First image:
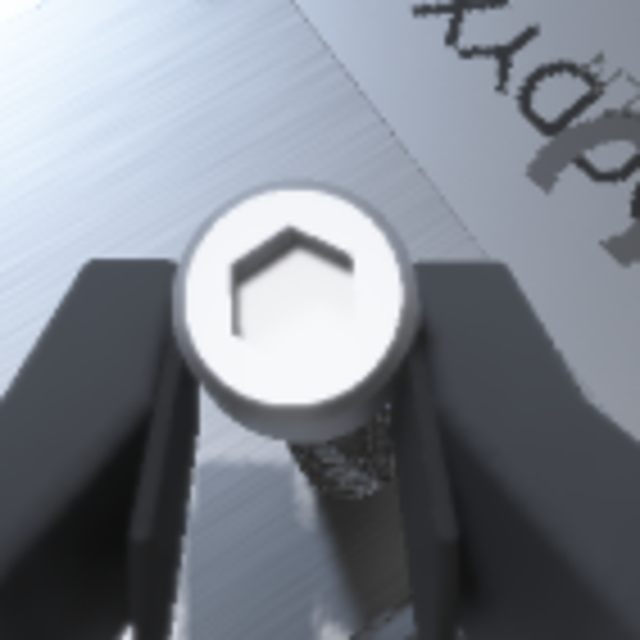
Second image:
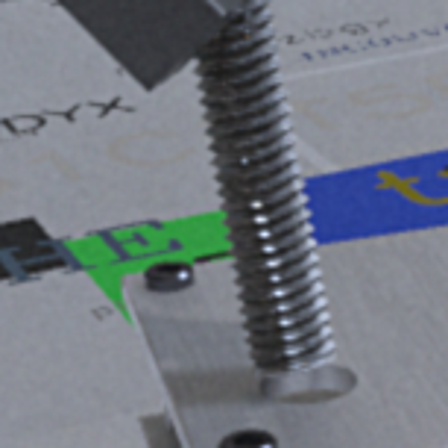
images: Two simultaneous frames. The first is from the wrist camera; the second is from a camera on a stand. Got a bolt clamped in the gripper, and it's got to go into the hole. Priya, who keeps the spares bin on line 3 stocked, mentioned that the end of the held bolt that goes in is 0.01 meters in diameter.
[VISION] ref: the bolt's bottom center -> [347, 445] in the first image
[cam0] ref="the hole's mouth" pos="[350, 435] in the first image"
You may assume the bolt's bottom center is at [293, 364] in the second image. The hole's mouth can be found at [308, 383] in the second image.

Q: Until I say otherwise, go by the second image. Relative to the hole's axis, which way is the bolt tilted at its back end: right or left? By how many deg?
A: Left, 6°
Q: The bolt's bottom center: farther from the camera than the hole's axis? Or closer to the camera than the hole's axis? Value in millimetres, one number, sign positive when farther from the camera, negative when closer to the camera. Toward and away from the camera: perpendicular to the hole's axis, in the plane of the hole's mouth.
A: 0.9
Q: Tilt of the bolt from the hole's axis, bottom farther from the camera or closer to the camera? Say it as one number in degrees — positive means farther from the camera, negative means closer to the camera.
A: -8
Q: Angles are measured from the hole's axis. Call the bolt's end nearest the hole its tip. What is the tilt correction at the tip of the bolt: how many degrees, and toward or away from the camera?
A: 8° away from the camera
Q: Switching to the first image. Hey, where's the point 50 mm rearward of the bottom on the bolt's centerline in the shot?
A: [303, 324]
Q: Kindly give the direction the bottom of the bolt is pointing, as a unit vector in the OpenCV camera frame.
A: [0.08, 0.43, 0.90]
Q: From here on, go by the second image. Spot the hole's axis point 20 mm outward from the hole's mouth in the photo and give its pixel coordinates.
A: [293, 214]
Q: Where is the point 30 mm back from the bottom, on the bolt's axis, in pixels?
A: [243, 100]
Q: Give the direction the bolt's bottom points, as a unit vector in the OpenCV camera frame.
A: [0.19, 0.94, 0.29]
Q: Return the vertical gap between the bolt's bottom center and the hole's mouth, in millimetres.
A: 2.0 mm
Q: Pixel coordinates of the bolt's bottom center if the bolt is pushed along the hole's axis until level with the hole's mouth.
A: [295, 381]
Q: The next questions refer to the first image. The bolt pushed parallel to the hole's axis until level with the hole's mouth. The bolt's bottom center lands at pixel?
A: [347, 452]
